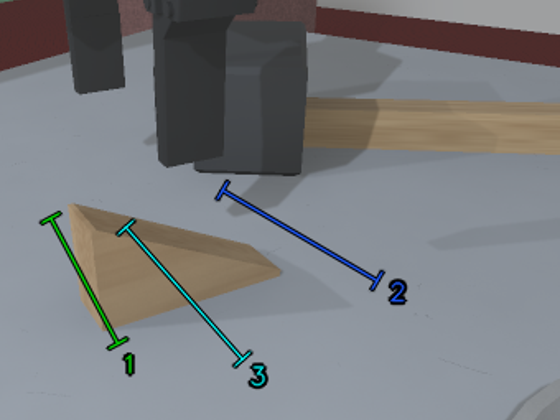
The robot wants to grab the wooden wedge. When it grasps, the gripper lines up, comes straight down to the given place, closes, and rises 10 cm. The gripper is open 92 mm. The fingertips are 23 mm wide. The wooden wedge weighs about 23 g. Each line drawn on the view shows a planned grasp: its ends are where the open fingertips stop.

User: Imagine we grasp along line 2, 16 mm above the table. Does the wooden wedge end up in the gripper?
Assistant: No
